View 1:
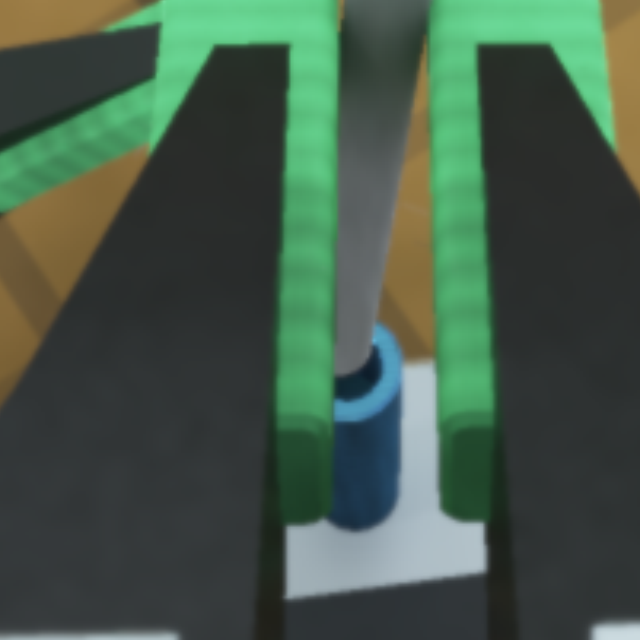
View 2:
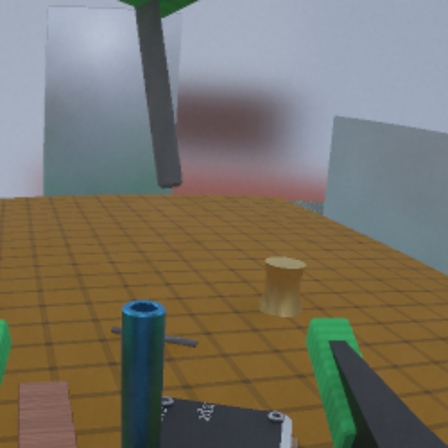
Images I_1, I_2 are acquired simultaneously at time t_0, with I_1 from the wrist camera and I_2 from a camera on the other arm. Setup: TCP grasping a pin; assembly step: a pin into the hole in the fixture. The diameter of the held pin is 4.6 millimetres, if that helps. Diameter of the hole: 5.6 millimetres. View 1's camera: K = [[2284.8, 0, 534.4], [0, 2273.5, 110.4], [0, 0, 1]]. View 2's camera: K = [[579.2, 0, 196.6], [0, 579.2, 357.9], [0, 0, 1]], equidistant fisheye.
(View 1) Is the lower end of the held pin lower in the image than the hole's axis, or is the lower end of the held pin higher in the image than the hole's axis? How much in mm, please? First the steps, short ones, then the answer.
Lower end at [336, 349], hole at [347, 365]
Gap along the axis ≈ 24.5 mm
Pushed straight in, it lands at [343, 421]
Its miss has a component of 56.5 px toward the bottom of the picture
Scale that way ≈ 12.39 px/mm
Offset = 56.5 / 12.39 = 4.6 mm
Final answer: 4.6 mm lower

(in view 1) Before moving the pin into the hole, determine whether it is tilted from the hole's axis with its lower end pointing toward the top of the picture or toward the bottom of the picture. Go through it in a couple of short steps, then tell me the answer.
Lower end at [336, 349]
30 mm back along its center line: [370, 120]
If it were straight, that would be at [325, 225]
The difference has a component of 110.9 px toward the top of the picture
At about 16.63 px/mm, that's 110.9 / 16.63 = 6.7 mm
Its rear end leans asin(6.7 / 30) = 13° that way, so its lower end points toward the bottom of the picture
Final answer: Down

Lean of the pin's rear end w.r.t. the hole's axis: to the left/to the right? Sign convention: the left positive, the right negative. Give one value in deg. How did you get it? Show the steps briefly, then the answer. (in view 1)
Lower end at [336, 349]
30 mm back along its center line: [370, 120]
If it were straight, that would be at [325, 225]
The difference has a component of 41.4 px to the right
At about 17.61 px/mm, that's 41.4 / 17.61 = 2.4 mm
Its rear end leans asin(2.4 / 30) = 5° that way, so its lower end points to the left
Final answer: -5

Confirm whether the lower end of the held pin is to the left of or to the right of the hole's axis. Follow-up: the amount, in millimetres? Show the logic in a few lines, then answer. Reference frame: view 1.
Lower end at [336, 349], hole at [347, 365]
Gap along the axis ≈ 24.5 mm
Pushed straight in, it lands at [343, 421]
Its miss has a component of 2.1 px to the left
Scale that way ≈ 12.68 px/mm
Offset = 2.1 / 12.68 = 0.2 mm
Final answer: 0.2 mm left
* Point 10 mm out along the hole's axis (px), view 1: [344, 335]
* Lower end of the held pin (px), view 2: [170, 187]
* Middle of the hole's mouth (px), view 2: [143, 307]
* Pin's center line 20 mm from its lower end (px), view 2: [157, 83]
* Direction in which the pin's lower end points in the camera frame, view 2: [0.13, 0.95, 0.29]
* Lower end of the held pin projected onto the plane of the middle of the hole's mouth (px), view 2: [164, 311]

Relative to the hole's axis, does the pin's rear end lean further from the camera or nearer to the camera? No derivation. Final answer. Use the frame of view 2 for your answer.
Further

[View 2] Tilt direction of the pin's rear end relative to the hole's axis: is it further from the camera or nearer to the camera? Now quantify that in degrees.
9° further
